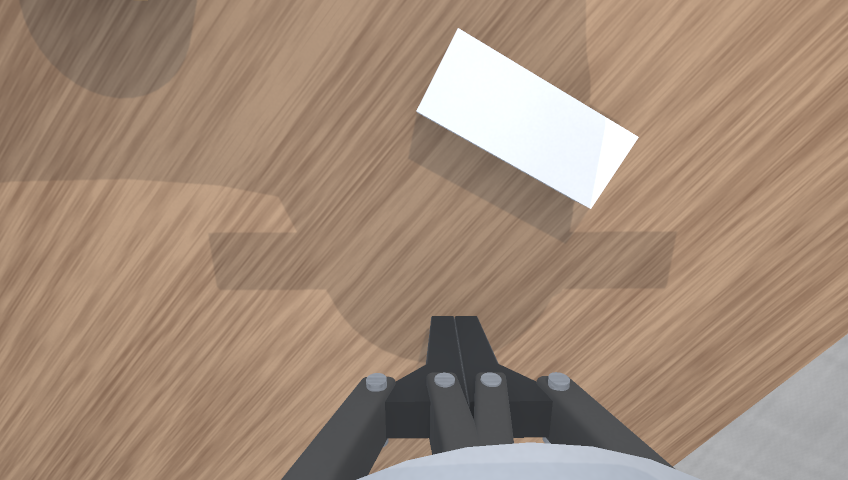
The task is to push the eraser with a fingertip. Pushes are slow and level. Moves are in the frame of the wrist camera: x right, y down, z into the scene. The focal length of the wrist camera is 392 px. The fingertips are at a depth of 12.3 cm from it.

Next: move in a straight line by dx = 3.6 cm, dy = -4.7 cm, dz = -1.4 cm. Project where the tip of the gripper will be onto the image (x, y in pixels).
(586, 172)

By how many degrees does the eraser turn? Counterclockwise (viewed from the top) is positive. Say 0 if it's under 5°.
22
